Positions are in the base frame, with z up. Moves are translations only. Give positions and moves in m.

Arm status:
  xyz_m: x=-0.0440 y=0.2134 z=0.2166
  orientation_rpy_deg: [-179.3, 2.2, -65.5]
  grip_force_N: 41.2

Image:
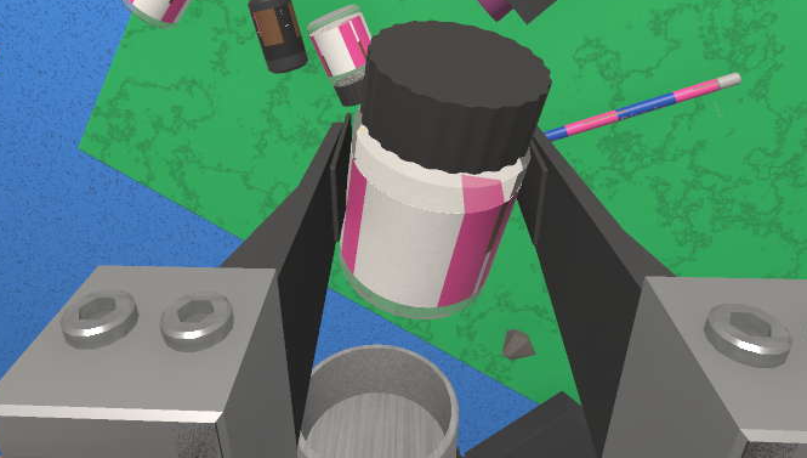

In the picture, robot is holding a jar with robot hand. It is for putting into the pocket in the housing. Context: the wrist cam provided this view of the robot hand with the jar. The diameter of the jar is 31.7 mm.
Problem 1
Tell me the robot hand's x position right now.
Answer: -0.0440
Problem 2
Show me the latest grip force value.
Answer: 41.2 N
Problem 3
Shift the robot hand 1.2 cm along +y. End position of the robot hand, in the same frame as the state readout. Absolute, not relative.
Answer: x=-0.0440 y=0.2254 z=0.2166
